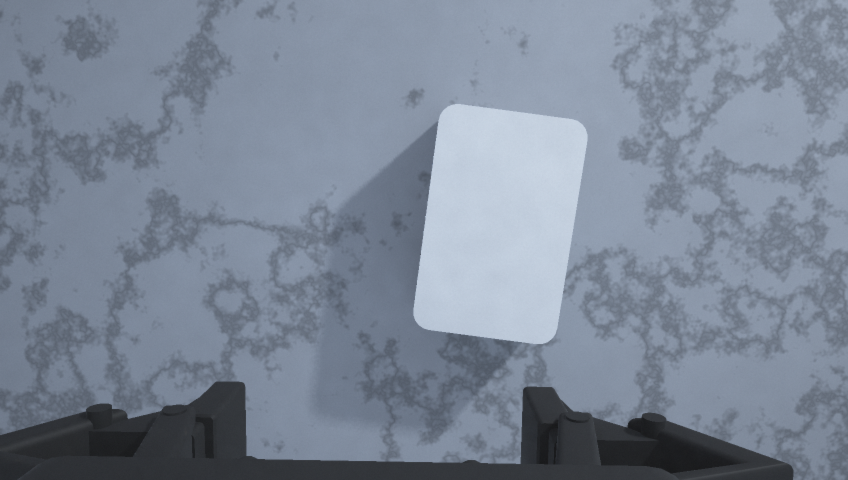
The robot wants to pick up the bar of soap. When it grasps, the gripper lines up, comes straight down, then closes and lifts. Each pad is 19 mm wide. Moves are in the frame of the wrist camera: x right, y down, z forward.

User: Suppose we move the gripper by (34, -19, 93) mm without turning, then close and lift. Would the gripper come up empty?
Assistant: No.
